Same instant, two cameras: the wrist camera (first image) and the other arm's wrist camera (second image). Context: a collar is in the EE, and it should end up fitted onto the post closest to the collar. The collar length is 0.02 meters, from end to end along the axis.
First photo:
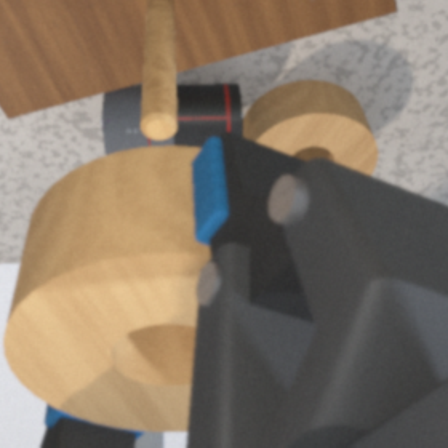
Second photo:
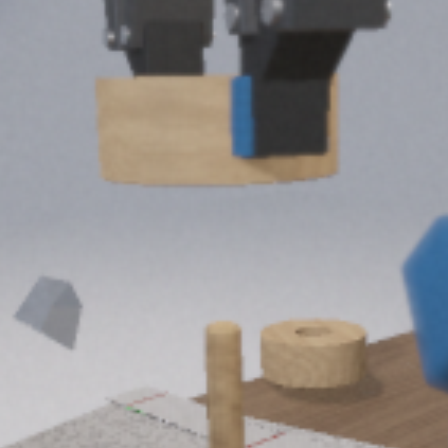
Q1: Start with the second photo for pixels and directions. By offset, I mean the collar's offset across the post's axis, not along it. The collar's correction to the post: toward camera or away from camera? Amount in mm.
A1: Away from camera, 3.1 mm.
